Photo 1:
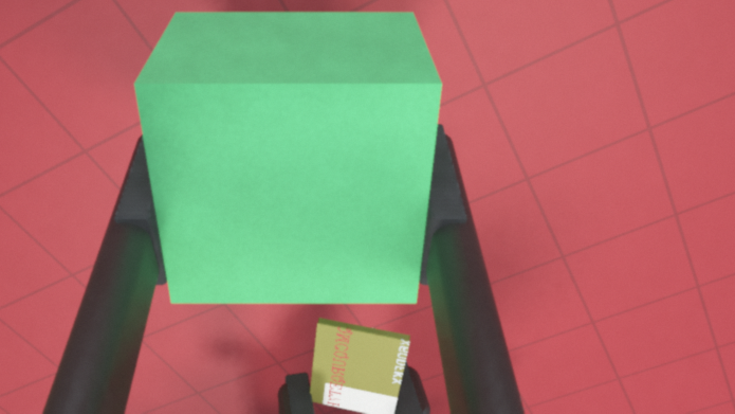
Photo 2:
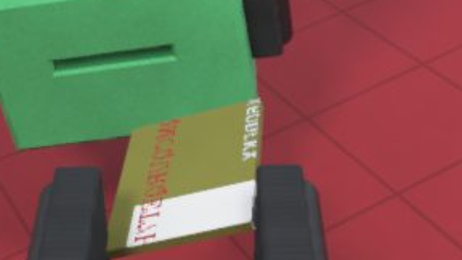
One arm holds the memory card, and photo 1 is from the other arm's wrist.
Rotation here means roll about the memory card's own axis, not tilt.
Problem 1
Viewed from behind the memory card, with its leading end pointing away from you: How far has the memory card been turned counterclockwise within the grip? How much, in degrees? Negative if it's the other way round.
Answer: +19

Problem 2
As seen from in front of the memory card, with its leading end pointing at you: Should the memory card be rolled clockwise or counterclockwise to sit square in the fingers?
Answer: Counterclockwise

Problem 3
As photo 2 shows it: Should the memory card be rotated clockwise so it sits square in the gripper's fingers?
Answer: Yes
